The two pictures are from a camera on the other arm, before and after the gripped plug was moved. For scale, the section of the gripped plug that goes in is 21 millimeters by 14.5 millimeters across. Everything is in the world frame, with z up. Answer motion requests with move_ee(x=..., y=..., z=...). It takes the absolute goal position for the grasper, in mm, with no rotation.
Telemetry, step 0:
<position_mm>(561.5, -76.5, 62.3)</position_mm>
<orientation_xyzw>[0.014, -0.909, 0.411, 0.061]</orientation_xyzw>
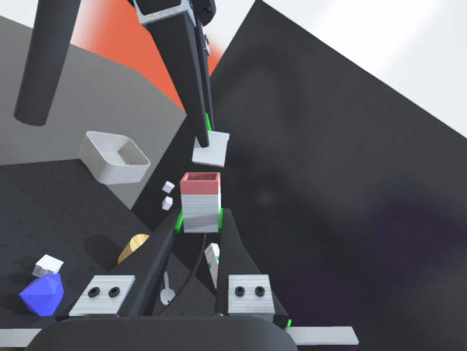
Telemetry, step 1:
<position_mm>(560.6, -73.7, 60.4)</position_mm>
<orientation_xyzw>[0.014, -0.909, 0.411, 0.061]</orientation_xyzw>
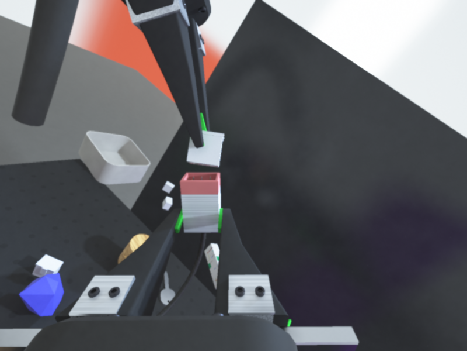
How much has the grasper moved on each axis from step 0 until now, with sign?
(-0.9, 2.8, -1.9)

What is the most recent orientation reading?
[0.014, -0.909, 0.411, 0.061]

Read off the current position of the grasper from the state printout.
(560.6, -73.7, 60.4)
